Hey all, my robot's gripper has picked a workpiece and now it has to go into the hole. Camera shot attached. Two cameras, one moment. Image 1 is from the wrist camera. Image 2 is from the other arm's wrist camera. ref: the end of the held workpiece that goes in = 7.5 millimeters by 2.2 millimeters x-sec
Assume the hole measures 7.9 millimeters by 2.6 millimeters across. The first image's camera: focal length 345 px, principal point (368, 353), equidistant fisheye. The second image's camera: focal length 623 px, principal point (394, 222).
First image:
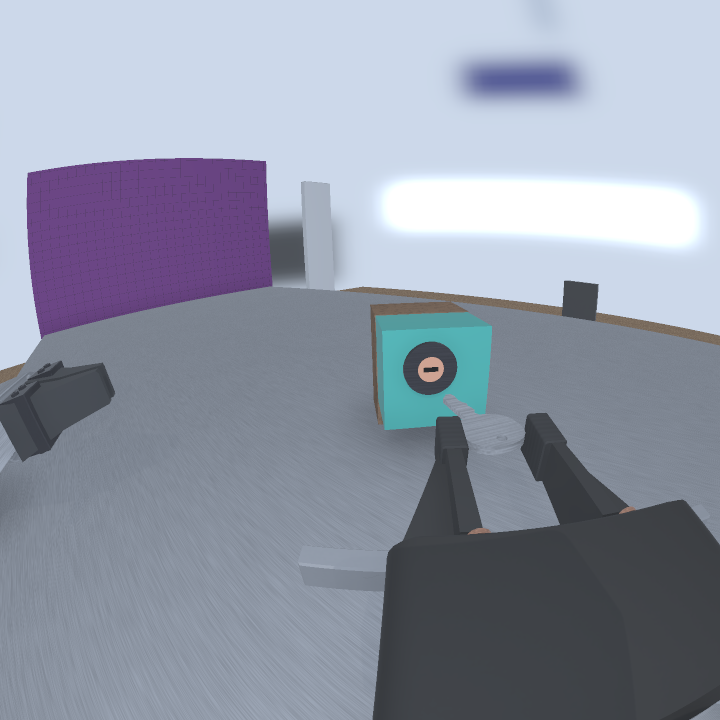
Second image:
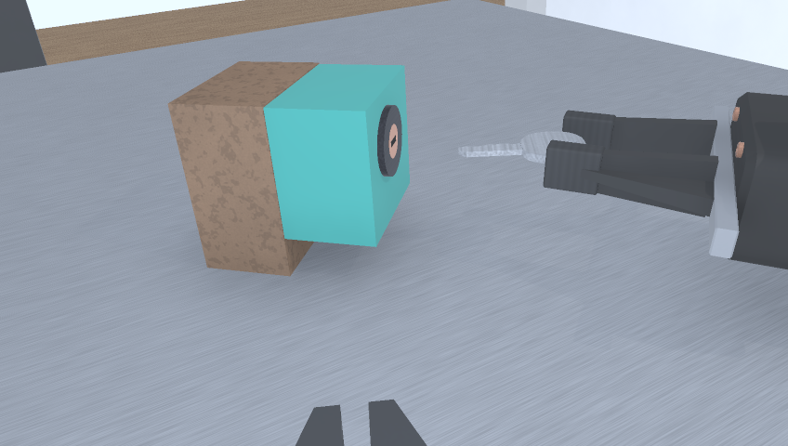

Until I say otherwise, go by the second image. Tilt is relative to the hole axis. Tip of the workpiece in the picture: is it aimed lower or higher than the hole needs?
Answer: lower
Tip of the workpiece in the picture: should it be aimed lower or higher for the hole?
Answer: higher
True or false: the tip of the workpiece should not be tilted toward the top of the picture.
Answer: False
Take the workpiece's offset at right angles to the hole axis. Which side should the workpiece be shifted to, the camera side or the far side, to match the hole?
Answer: The camera side, 3.1 mm.
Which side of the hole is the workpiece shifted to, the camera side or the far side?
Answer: The far side, 3.1 mm.
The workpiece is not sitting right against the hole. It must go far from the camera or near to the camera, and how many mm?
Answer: Near to the camera, by 3.1 mm.
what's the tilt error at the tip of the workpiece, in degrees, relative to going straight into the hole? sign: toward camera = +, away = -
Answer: +9°
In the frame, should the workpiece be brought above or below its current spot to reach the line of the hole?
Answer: Above
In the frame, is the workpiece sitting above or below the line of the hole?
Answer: Below
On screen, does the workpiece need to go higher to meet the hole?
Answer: Yes
